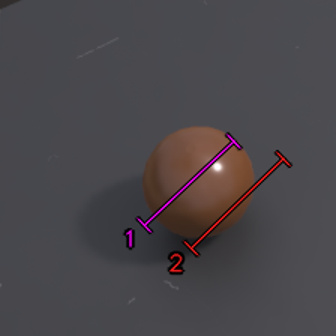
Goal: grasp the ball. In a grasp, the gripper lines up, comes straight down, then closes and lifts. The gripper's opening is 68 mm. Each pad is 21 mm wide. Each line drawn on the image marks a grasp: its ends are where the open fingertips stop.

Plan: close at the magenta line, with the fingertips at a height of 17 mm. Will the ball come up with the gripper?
Yes
